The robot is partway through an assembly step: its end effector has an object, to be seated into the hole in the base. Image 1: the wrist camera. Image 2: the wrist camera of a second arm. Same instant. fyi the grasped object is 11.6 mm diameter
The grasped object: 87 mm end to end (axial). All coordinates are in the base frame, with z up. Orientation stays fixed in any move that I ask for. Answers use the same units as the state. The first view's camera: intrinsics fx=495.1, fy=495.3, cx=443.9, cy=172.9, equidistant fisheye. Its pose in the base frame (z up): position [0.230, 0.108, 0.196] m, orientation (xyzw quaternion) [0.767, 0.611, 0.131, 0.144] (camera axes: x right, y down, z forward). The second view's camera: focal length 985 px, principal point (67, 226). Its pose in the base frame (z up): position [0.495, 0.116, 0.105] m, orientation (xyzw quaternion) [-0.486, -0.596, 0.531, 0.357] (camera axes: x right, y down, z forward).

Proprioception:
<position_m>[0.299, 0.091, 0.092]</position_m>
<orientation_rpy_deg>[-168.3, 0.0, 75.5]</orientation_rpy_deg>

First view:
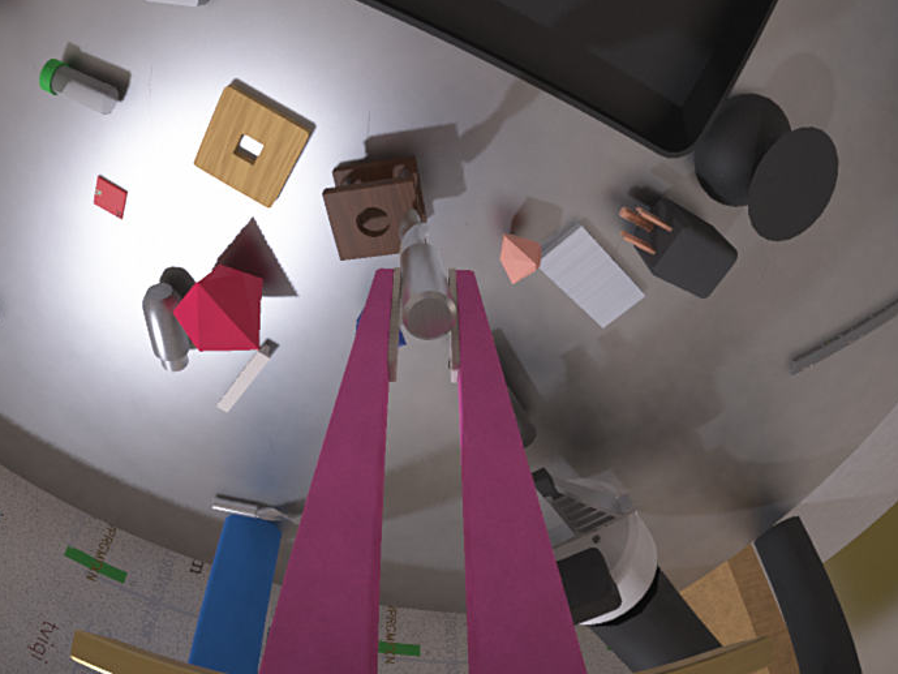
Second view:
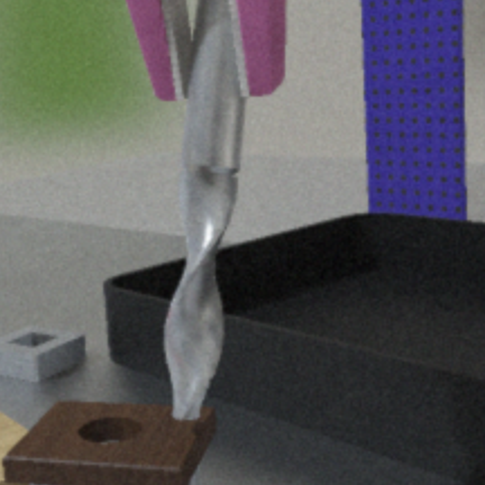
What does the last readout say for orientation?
[-168.3, 0.0, 75.5]
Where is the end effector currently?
[0.299, 0.091, 0.092]
